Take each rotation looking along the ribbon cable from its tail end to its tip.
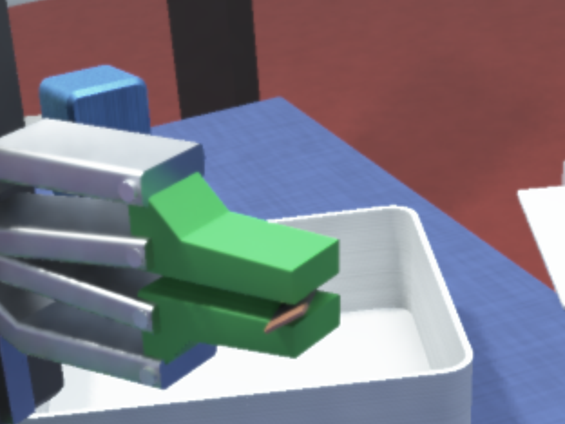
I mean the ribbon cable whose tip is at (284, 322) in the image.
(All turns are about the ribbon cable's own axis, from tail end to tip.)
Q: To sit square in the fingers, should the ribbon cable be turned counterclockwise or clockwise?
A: Counterclockwise
